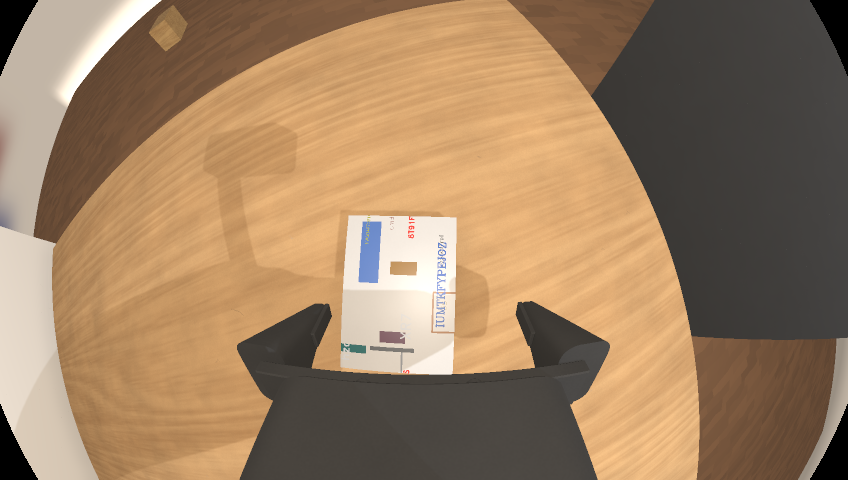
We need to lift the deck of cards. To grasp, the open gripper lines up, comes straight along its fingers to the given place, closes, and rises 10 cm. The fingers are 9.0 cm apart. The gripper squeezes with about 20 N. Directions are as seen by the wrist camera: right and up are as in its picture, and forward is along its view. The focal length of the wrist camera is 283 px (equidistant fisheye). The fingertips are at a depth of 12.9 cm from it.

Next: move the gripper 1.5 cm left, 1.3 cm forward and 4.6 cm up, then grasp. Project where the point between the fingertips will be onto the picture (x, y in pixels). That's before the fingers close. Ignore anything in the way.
(393, 215)

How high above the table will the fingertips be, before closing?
3.0 cm

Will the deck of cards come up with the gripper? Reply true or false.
false

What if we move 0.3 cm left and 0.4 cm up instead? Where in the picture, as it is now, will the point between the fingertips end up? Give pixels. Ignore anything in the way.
(417, 303)

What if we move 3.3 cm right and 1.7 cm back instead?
(502, 319)
